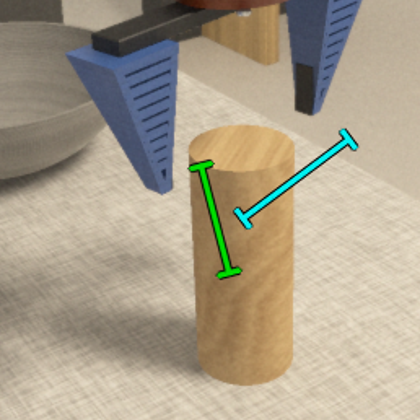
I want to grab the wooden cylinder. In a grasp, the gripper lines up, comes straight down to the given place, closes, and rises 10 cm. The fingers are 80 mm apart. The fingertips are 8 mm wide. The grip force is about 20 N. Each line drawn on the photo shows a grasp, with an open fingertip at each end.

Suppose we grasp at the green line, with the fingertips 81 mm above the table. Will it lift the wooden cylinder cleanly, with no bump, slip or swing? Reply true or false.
false
